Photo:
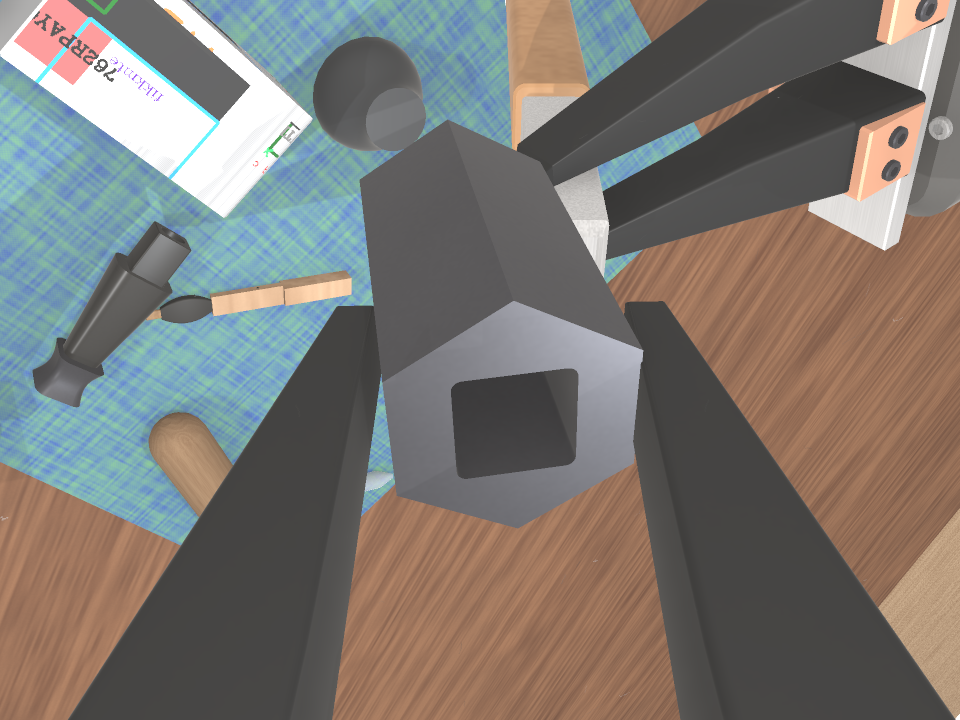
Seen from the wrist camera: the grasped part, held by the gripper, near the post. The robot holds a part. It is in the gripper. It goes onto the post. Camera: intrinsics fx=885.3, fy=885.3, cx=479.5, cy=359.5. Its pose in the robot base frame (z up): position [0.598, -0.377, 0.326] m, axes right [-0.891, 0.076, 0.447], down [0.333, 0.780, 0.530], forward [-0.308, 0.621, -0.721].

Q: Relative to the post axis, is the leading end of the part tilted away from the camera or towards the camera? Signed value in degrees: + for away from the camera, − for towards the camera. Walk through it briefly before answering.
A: Leading end at [453, 217]
30 mm back along its center line: [485, 324]
If it were straight, that would be at [445, 338]
The difference has a component of 10.4 px towards the camera
At about 6.54 px/mm, that's 10.4 / 6.54 = 1.6 mm
Its tail end leans asin(1.6 / 30) = 3° that way, so its leading end points away from the camera
=> 3
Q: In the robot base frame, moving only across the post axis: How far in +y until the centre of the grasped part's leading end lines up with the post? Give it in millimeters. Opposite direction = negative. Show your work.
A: Move right ≈ 17.7 mm, along [-0.89, 0.02, 0.46]
Move away from the camera ≈ 12.3 mm, along [0.02, 1.00, -0.01]
y: 17.7 × 0.02 + 12.3 × 1.0 = 12.7 mm
=> 12.7
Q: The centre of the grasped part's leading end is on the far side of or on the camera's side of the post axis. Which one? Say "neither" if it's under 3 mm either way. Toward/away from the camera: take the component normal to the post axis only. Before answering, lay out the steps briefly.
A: Leading end at [453, 217], post at [568, 260]
Gap along the axis ≈ 6.1 mm
Pushed straight on, it lands at [454, 198]
Its miss has a component of 67.3 px towards the camera
Scale that way ≈ 5.48 px/mm
Offset = 67.3 / 5.48 = 12.3 mm
=> Camera's side
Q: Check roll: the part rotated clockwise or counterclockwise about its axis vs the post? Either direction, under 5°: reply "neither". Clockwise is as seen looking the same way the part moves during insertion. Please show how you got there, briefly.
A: Across its leading end, its midline runs from [365, 226] to [539, 208]
Matched to the post, that would run from [365, 223] to [539, 211]
So it's rolled about 2° counterclockwise
=> neither
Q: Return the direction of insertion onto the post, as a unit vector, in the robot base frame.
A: [-0.46, 0.00, -0.89]
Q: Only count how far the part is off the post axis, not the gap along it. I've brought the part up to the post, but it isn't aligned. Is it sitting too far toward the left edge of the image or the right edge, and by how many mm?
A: The left edge, 17.7 mm
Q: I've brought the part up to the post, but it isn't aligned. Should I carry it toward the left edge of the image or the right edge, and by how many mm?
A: The right edge, 17.7 mm
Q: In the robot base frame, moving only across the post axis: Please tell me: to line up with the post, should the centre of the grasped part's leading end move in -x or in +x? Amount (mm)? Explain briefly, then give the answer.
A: Move right ≈ 17.7 mm, along [-0.89, 0.02, 0.46]
Move away from the camera ≈ 12.3 mm, along [0.02, 1.00, -0.01]
x: 17.7 × -0.89 + 12.3 × 0.02 = -15.5 mm
=> -x, 15.5 mm
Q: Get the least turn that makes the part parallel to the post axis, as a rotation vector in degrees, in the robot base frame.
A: [-3, 10, 1]
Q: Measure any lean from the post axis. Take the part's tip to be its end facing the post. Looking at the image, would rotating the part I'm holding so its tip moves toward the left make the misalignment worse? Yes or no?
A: Yes
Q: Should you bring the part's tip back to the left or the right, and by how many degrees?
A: The right, 10°
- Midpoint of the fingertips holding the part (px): [500, 332]
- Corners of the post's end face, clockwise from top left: [537, 232], [603, 232], [597, 287], [535, 286]
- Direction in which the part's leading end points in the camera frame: [-0.16, -0.57, 0.81]
